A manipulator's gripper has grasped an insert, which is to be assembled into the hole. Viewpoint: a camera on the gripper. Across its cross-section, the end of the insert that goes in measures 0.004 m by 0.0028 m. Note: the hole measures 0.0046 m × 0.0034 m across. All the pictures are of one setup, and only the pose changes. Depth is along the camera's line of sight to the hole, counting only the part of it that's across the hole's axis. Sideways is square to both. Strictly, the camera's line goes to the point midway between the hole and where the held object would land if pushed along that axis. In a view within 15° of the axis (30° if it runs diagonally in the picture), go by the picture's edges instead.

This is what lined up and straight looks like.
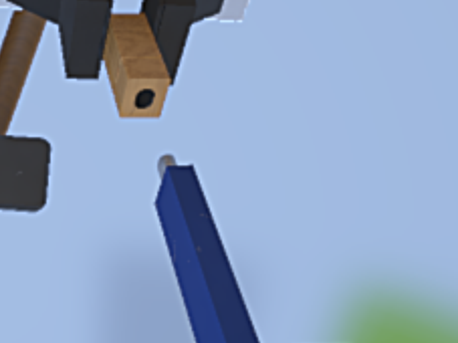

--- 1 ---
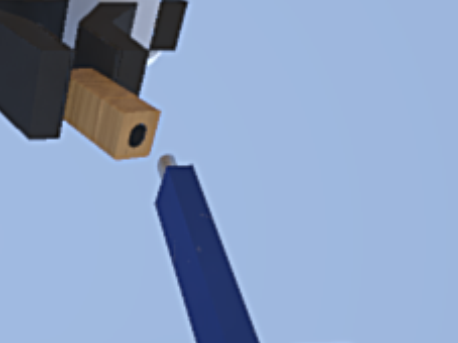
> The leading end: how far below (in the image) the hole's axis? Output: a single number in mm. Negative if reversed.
1.0

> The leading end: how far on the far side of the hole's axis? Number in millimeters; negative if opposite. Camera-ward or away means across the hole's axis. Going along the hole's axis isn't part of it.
0.6

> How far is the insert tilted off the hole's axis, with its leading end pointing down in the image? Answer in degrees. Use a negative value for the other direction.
-24

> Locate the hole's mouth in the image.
(137,135)

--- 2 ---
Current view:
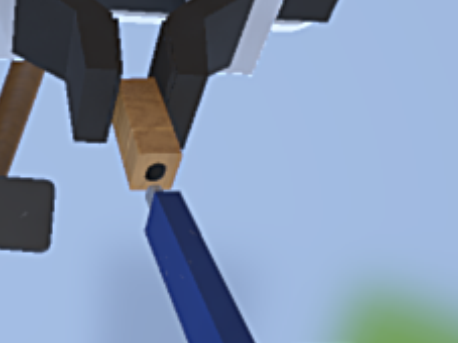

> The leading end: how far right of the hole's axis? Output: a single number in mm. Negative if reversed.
-1.4

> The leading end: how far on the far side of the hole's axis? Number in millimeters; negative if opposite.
-0.8

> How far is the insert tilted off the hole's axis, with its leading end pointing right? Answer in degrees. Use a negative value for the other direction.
-4

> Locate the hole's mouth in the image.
(155,172)

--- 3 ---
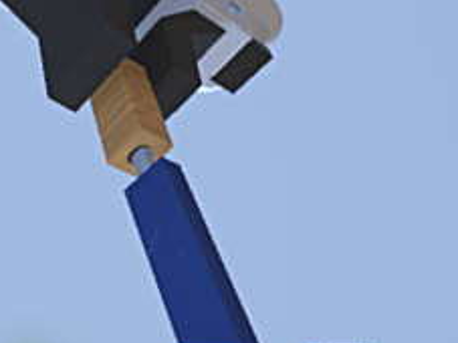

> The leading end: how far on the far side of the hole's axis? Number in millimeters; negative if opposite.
-3.9

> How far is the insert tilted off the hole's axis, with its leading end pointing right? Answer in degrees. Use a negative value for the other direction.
-2

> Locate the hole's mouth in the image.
(140,154)

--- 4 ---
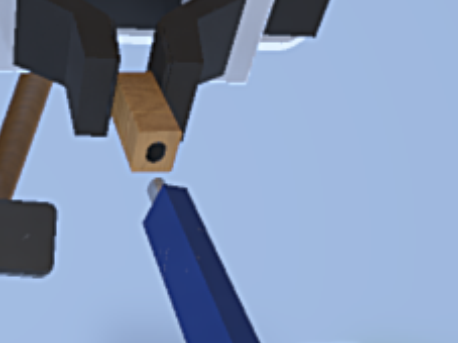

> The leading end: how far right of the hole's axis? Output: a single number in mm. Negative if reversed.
-2.3

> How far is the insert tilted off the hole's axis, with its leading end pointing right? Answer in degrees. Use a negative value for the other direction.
-1

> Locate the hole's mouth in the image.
(155,152)
